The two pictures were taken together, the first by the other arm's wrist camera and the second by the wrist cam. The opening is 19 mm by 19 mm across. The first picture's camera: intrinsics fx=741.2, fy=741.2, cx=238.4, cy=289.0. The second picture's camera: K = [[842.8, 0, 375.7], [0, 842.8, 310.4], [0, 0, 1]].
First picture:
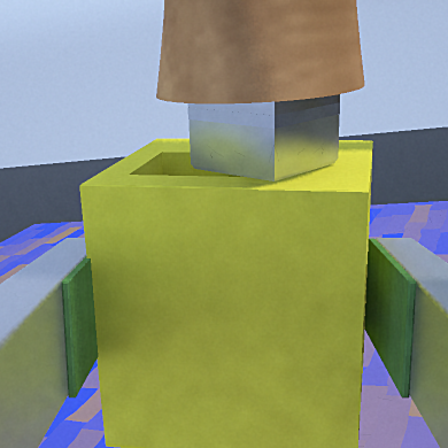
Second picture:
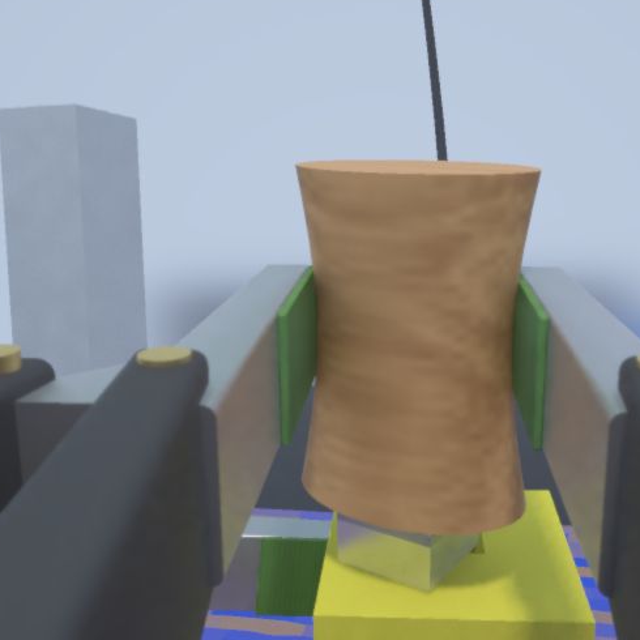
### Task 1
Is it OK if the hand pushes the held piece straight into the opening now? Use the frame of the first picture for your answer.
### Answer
Not yet. Turn the held piece 30° counterclockwise, as seen from its back end. Move the held piece 10.3 mm left and 5.0 mm farther from the camera. Then slide it straight in.

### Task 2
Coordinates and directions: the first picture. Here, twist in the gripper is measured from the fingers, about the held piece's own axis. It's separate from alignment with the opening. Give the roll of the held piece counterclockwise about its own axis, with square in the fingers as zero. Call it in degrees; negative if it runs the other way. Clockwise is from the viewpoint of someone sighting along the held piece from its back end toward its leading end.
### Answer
-30

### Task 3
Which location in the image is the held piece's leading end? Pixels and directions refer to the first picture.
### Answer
x=265, y=165

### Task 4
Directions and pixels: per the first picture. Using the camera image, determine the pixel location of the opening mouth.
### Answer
x=201, y=163

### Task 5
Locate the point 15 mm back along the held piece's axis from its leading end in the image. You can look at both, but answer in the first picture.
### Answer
x=264, y=68

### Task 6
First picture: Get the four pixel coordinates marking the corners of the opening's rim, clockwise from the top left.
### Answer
x=128, y=174, x=162, y=151, x=266, y=153, x=248, y=177

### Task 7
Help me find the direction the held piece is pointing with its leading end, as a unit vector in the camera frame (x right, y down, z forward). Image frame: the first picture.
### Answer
[0.02, 0.93, 0.36]

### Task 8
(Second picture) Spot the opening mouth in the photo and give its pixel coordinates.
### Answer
x=425, y=524

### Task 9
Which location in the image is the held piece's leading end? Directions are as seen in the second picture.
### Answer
x=409, y=554

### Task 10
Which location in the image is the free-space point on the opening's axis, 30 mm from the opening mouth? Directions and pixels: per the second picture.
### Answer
x=428, y=360

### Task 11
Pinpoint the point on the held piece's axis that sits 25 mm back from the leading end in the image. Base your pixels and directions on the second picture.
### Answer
x=410, y=409

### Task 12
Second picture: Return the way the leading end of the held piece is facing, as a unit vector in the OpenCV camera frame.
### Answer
[0.00, 0.97, 0.23]

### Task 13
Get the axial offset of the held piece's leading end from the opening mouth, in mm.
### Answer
0.3

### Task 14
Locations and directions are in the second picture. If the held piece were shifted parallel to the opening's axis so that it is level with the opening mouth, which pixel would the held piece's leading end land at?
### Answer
x=409, y=556

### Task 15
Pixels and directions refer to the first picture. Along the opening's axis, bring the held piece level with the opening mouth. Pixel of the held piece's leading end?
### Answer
x=265, y=168

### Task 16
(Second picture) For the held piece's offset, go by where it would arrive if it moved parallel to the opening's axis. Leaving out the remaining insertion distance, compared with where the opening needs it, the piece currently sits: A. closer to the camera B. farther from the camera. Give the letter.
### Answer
A

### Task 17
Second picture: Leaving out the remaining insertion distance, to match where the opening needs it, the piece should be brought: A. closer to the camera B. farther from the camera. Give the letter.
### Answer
B

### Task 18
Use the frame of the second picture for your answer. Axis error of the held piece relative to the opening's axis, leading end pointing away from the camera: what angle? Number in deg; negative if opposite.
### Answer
0

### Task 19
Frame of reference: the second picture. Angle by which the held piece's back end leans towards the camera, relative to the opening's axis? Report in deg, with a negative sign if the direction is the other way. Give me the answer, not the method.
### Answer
0
